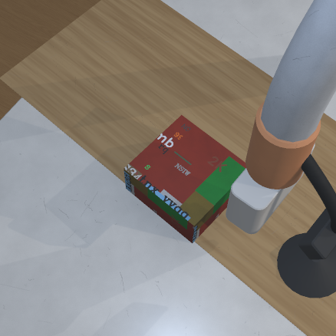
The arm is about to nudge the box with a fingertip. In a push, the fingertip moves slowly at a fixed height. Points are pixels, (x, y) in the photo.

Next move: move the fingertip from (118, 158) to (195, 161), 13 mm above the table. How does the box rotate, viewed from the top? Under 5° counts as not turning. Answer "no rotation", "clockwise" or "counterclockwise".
clockwise
